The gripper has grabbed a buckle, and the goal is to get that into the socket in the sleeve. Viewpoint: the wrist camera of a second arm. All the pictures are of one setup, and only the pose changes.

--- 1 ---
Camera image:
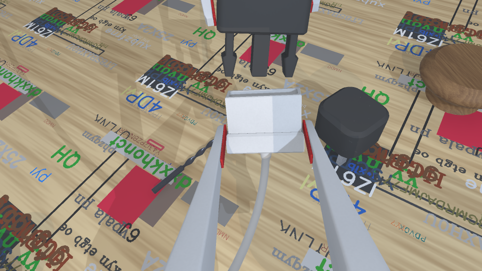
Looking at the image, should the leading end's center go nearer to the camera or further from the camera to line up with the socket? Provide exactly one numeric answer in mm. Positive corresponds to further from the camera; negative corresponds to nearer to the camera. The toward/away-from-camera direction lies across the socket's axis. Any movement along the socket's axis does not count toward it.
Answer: +13.2
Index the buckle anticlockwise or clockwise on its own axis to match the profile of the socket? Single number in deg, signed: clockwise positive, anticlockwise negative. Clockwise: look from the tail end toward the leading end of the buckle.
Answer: +10
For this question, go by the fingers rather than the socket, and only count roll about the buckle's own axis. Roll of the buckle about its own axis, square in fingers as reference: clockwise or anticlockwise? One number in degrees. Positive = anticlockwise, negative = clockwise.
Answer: -1

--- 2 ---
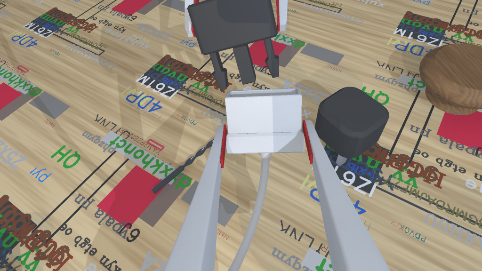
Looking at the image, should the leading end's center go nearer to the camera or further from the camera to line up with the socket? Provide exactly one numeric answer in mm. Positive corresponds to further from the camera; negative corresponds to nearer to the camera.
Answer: -2.0
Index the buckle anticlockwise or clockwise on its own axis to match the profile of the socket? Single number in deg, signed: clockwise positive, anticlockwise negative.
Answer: 0
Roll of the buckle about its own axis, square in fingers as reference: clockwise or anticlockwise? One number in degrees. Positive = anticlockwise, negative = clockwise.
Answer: 0

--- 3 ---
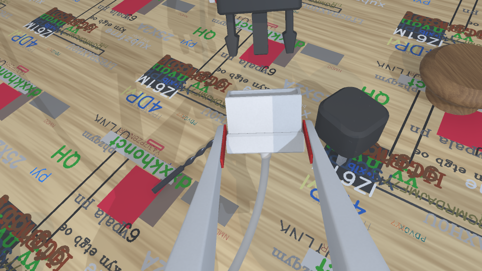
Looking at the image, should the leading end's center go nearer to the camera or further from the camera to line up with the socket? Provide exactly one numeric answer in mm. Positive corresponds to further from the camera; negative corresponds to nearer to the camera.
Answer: 0.0
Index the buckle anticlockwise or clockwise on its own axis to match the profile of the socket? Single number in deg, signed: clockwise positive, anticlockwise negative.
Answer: 0

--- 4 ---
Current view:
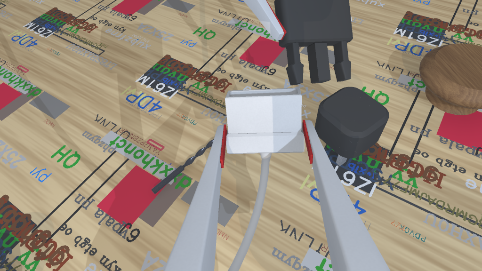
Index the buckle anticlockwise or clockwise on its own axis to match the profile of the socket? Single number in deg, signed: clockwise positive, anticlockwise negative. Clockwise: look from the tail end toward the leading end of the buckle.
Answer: +25
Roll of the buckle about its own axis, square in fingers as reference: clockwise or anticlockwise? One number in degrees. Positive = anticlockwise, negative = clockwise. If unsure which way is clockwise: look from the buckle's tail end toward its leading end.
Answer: -9

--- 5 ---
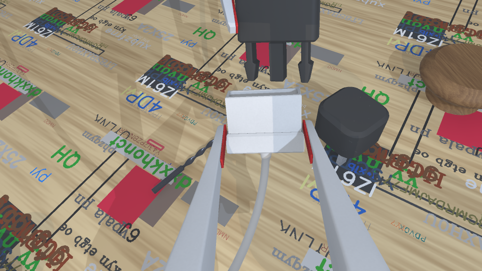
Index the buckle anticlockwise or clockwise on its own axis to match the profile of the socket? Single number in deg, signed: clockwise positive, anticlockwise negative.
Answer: -15
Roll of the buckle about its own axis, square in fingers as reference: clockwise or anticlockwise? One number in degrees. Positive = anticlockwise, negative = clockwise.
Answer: -26

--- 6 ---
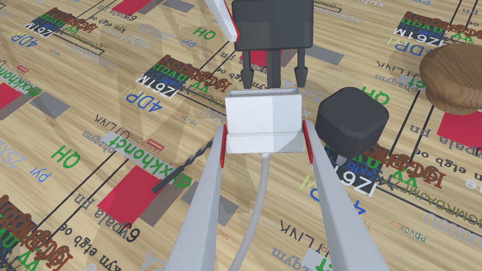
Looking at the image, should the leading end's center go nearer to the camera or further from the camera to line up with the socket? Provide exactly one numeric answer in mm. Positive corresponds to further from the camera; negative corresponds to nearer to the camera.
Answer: -3.2
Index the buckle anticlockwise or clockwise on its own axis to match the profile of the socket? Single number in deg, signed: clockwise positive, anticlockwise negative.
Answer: -2
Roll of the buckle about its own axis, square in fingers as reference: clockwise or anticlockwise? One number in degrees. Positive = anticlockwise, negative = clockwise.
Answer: -30

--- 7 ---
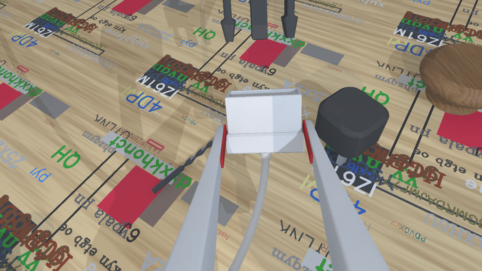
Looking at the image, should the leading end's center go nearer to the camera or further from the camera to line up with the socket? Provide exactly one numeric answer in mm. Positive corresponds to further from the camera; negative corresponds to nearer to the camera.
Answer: +7.5
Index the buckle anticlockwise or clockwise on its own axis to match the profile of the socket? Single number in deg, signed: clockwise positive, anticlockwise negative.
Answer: +8

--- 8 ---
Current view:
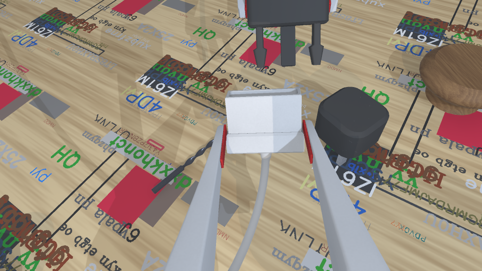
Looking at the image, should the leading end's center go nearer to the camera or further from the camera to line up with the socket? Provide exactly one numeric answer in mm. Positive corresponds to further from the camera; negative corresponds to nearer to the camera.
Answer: -2.3
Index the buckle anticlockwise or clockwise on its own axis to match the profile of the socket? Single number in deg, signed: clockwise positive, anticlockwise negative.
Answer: +1
